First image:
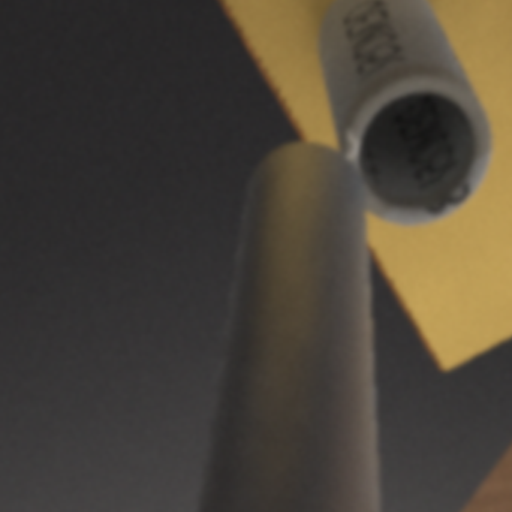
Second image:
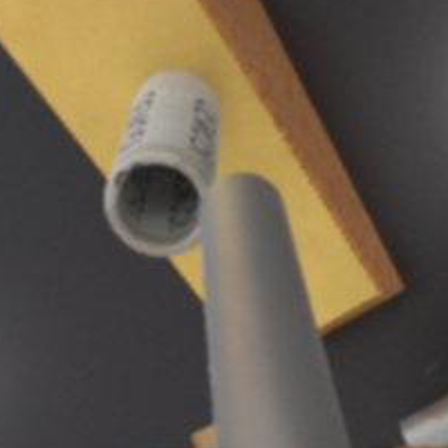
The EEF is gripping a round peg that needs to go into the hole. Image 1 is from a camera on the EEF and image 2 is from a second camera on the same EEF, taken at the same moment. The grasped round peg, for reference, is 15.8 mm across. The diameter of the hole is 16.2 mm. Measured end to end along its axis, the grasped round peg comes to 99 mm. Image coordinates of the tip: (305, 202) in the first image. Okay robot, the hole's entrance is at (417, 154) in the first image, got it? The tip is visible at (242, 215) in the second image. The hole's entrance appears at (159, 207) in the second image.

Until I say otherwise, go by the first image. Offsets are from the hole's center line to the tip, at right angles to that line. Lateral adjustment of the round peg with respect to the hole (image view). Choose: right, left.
Right

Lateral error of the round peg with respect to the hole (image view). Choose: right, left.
Left

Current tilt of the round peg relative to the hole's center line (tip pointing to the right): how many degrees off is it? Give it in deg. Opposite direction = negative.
+4

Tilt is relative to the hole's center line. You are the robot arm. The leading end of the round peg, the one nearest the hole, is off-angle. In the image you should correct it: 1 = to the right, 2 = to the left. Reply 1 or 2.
2
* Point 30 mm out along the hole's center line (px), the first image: (451, 247)
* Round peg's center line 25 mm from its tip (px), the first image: (301, 288)
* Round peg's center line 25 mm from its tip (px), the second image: (253, 281)
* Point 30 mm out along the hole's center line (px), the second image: (144, 282)
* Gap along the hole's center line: 0.010 m
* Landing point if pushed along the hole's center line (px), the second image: (242, 193)
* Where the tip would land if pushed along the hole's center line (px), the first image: (301, 173)

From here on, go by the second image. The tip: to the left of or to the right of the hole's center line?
Right

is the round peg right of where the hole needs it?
yes

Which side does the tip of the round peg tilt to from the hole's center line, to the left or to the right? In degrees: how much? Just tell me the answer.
4° left

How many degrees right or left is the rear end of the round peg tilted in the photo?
4° right.
